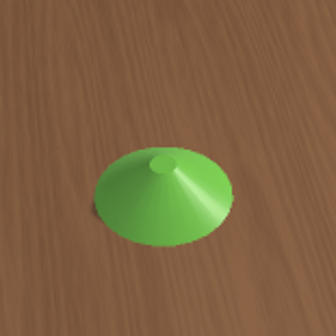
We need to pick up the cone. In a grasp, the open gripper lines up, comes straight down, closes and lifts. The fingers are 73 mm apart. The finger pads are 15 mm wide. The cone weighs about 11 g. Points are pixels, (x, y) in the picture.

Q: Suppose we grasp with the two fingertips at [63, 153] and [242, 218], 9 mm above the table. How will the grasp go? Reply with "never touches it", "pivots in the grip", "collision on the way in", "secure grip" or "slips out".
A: slips out
